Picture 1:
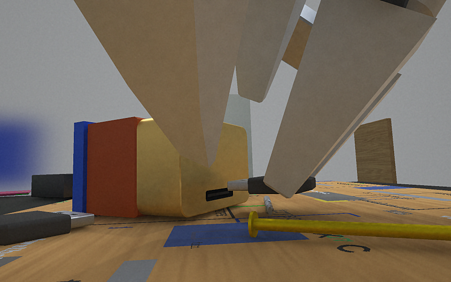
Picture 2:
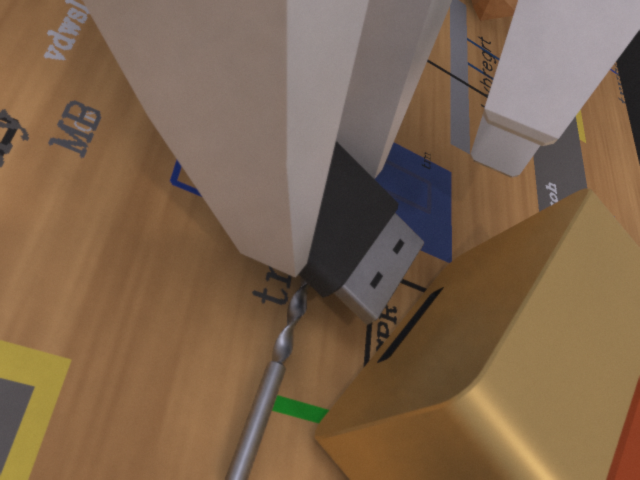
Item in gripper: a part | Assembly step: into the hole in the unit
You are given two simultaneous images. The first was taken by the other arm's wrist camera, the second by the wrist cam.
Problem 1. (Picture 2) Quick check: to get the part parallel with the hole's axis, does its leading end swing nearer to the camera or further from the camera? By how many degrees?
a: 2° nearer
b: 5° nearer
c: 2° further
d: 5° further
b
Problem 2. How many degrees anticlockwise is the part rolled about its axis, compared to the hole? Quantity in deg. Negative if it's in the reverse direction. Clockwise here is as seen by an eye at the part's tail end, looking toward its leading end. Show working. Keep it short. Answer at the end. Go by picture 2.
Across its leading end, its midline runs from (371, 323) to (419, 245)
Matched to the hole, that would run from (371, 323) to (419, 245)
So it's rolled about 0°
Answer: 0
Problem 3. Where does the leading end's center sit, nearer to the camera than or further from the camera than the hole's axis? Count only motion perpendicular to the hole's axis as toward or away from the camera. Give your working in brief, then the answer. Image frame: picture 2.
Picture 2: leading end at (397, 281), hole at (412, 322)
Picture 1: leading end at (237, 184), hole at (220, 193)
Let g be the gap along the axis, d the offset away from picture 2's camera, and s the offset to the right in picture 2
s ≈ 3.5 mm
In picture 2 it looks 9.0 mm out along the axis: 0.97 g + 0.24 d = 9.0
In picture 1 it looks -4.8 mm across the axis (down is positive): 0.8 d - 0.61 s = -4.8
Solving: g = 10.1 mm, d = -3.3 mm
Answer: Nearer
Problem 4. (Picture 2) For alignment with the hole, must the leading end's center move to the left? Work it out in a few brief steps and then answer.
Leading end at (397, 281), hole at (412, 322)
Gap along the axis ≈ 10.1 mm
Pushed straight in, it lands at (426, 316)
Its miss has a component of 15.2 px to the right
Scale that way ≈ 4.4 px/mm
Offset = 15.2 / 4.4 = 3.5 mm
Answer: Yes
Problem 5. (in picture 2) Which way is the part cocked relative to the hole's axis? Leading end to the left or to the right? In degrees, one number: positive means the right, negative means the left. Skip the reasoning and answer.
5
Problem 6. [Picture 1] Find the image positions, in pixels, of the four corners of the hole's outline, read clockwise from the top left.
(205, 190), (232, 186), (233, 196), (205, 201)
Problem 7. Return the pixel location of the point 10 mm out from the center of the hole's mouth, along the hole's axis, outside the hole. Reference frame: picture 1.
(237, 193)
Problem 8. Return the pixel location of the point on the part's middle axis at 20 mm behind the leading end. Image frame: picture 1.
(276, 183)
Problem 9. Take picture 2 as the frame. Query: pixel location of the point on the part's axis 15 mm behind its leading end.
(350, 235)
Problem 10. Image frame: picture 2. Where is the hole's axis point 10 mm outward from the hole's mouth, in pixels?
(384, 289)
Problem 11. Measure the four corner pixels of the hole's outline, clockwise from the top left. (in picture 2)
(431, 292), (445, 285), (389, 358), (374, 364)
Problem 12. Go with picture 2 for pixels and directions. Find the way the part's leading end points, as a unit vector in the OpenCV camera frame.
[0.71, 0.69, 0.10]
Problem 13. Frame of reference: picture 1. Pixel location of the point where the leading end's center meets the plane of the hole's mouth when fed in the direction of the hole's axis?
(219, 184)
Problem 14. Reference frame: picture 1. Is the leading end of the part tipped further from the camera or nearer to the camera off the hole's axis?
Nearer
